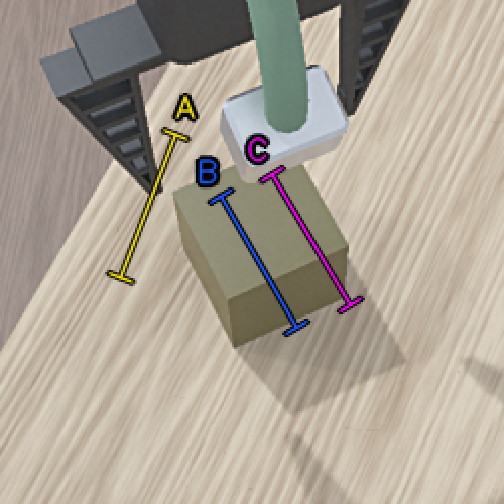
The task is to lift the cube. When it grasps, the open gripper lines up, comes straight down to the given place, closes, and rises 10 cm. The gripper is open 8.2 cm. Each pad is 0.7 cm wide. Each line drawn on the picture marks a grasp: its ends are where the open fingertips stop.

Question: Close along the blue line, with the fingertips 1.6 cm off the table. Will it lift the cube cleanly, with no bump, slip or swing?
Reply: Yes.
